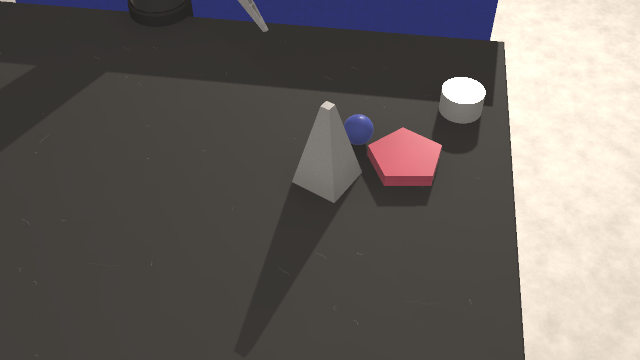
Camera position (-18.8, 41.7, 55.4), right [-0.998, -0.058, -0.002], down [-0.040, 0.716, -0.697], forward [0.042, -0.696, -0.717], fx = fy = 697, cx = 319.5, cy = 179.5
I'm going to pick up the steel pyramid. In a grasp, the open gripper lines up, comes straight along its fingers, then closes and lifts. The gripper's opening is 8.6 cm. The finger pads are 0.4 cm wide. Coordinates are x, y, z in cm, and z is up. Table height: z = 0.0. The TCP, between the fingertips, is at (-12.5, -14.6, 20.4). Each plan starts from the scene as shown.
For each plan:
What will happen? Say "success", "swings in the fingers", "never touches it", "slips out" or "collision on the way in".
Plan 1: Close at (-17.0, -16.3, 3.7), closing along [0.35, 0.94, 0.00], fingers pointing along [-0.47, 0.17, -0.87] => collision on the way in
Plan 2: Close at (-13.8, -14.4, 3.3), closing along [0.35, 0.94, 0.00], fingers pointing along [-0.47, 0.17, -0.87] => never touches it
